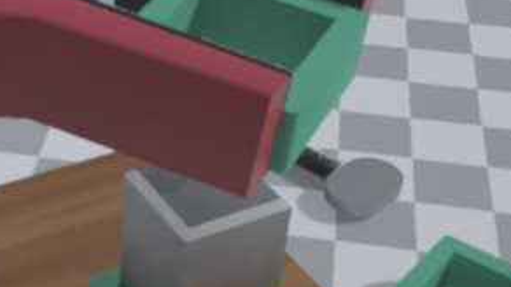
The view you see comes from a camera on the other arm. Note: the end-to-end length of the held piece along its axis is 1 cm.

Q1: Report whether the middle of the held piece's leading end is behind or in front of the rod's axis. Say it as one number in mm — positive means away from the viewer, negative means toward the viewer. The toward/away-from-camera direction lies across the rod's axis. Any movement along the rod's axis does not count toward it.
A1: -3.0
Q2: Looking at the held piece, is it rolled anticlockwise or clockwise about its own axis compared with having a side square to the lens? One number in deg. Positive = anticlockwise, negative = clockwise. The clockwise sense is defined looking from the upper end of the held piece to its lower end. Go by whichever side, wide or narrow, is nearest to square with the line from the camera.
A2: -19
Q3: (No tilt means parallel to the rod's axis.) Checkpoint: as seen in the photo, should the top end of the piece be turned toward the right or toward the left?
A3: left
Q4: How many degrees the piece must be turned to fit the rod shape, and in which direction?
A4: 33° clockwise
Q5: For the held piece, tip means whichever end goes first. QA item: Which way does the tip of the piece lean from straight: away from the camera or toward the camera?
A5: The tip leans 3° away from the camera.
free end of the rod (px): (207, 183)
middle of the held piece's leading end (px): (232, 91)
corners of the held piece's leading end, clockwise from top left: (188, 18), (357, 75), (284, 178), (100, 108)
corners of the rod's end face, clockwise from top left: (135, 169), (224, 142), (281, 198), (189, 228)
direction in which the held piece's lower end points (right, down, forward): [-0.04, 0.71, 0.71]
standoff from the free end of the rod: 17.8 mm
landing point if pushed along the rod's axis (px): (220, 197)
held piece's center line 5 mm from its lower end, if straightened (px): (236, 58)
